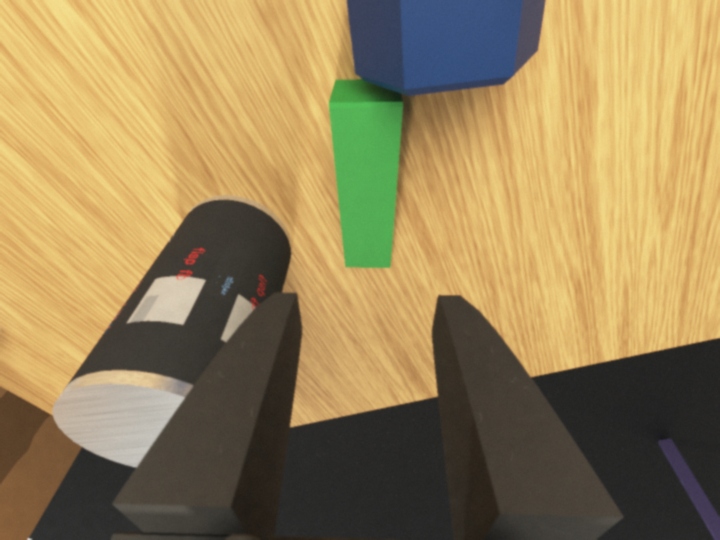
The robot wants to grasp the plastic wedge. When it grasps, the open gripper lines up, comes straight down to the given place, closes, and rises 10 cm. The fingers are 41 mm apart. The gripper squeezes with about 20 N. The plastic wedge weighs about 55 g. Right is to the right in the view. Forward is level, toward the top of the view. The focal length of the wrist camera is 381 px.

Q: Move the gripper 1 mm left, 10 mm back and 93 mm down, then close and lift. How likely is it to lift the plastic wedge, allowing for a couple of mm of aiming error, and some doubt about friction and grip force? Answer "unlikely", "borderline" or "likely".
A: likely

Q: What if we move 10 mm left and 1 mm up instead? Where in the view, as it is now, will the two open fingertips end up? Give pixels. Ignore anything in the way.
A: [265, 312] and [400, 314]

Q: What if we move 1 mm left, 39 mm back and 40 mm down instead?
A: [320, 307] and [411, 309]

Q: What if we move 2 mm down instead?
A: [301, 305] and [433, 307]

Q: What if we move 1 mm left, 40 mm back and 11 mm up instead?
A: [303, 413] and [421, 416]

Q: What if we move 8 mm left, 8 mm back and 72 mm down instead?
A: [306, 211] and [395, 212]

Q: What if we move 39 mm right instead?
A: [428, 313] and [564, 315]

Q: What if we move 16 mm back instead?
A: [305, 345] and [428, 347]

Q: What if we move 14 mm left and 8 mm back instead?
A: [260, 327] and [388, 329]
